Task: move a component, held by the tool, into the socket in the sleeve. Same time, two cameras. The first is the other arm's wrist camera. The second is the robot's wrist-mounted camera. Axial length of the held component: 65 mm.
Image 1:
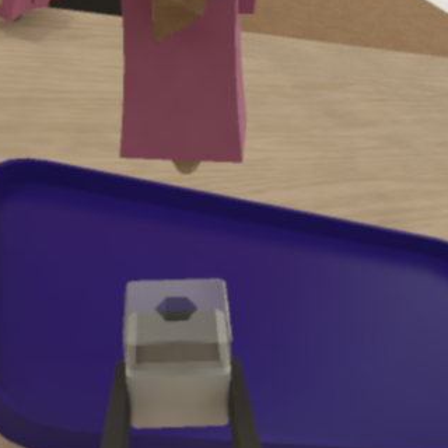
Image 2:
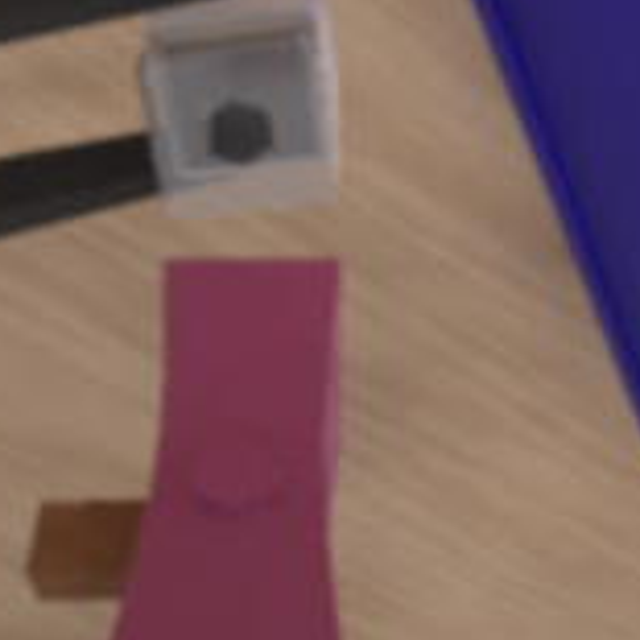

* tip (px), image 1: (186, 170)
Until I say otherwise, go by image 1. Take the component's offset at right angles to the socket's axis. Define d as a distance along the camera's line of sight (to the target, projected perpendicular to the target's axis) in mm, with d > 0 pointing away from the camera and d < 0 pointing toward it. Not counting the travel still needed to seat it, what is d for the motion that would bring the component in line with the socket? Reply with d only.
-2.9
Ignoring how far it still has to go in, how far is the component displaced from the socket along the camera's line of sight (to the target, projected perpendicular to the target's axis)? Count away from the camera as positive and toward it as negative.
+2.9 mm
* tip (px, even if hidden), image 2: (257, 311)
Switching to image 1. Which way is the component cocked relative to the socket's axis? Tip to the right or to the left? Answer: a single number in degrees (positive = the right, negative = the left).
0
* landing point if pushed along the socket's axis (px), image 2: (269, 149)
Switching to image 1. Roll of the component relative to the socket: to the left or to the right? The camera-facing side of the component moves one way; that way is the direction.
left
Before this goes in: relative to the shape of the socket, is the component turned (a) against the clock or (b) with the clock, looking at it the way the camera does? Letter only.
b
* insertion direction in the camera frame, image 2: [0.00, -0.37, 0.93]
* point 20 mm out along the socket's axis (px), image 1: (173, 215)
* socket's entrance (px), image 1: (176, 308)
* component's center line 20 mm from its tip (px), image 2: (246, 472)
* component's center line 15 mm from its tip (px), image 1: (184, 80)
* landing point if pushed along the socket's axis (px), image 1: (188, 298)
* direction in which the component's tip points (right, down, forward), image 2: [-0.01, -0.37, 0.93]
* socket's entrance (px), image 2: (238, 133)
